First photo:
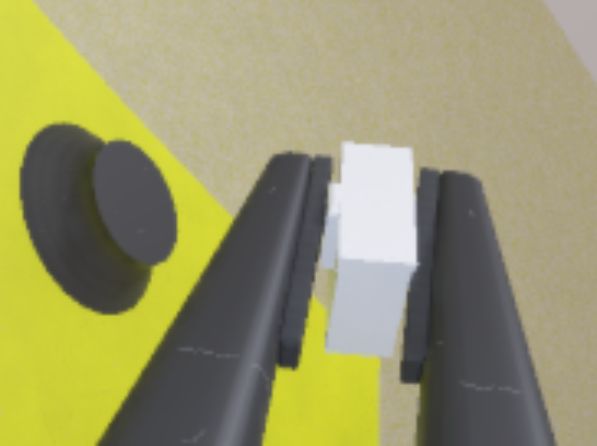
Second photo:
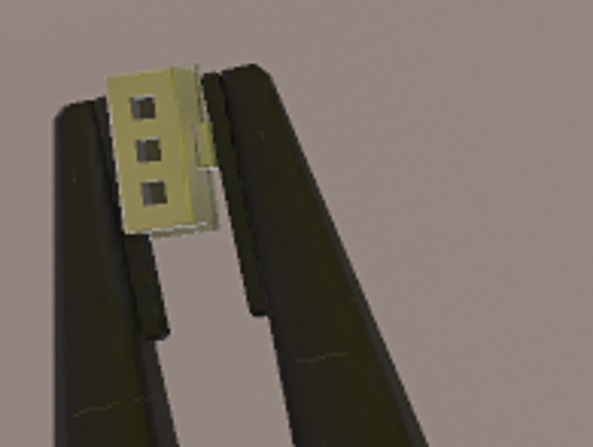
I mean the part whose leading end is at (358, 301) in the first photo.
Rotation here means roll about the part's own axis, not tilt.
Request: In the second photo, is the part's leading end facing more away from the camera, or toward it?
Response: toward
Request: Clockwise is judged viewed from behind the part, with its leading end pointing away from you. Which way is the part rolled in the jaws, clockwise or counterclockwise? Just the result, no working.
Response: counterclockwise
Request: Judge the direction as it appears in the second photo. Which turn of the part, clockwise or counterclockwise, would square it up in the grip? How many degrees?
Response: counterclockwise, 5°
